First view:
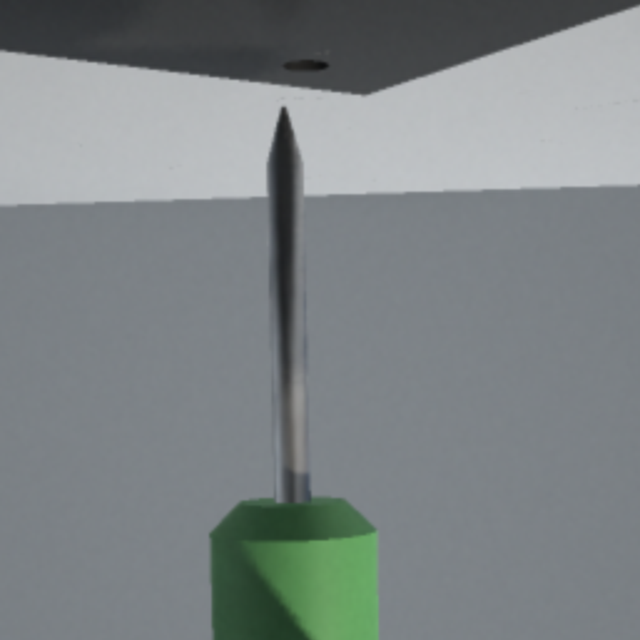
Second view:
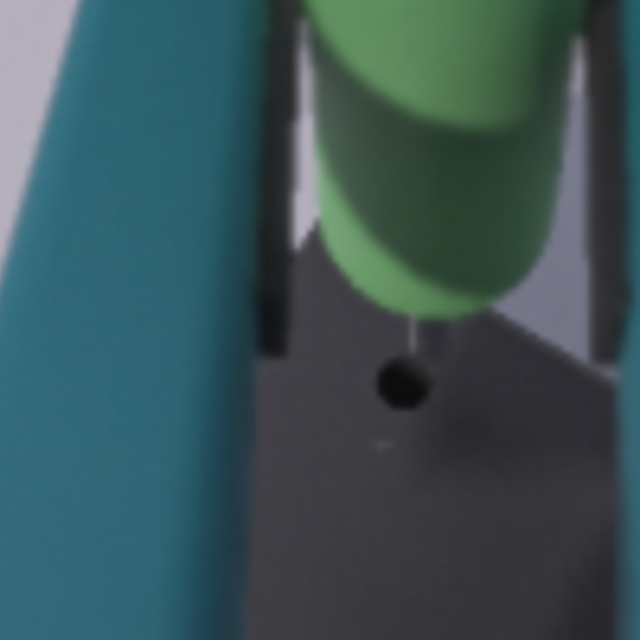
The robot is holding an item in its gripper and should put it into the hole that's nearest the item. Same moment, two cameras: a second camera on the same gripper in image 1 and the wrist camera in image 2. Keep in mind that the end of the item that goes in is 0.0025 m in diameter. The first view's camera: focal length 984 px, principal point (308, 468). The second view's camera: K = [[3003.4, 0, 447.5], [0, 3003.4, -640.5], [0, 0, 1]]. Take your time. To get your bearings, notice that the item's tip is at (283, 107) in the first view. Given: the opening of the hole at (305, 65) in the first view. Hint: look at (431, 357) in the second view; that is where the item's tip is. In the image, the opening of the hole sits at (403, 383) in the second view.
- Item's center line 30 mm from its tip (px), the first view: (293, 559)
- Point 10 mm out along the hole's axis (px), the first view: (306, 224)
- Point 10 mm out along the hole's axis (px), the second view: (406, 313)
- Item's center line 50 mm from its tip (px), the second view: (443, 29)
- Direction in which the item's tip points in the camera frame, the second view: [-0.01, 0.55, 0.84]
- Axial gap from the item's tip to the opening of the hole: 2 mm
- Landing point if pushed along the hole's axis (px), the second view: (430, 373)
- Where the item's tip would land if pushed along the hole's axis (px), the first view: (283, 68)
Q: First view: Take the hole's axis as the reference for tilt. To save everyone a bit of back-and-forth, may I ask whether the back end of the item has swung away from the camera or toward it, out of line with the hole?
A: Toward
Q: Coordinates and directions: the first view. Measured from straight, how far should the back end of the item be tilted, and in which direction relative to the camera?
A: 6°, away from the camera
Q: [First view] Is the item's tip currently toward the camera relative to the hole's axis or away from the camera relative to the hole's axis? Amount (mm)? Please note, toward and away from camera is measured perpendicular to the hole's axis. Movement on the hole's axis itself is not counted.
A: Away, 1 mm
